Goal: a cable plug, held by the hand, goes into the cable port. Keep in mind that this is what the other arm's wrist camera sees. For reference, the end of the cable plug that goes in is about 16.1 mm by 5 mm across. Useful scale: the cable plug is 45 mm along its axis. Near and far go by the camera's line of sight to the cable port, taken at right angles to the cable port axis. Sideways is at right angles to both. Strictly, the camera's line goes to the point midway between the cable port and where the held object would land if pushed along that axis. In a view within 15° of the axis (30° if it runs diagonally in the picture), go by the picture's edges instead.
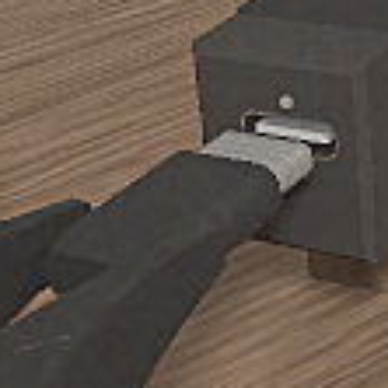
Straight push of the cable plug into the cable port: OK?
Yes. It's lined up and straight, so guide it straight in.
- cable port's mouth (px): (289, 135)
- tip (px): (267, 151)
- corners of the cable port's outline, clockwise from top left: (243, 112), (334, 126), (336, 158), (246, 143)
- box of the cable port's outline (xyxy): [243, 112, 336, 158]
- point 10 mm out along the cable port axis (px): (256, 160)
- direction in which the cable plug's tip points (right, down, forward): [0.50, -0.51, 0.70]
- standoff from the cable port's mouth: 6.8 mm
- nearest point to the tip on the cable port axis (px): (267, 152)
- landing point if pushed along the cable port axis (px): (290, 134)
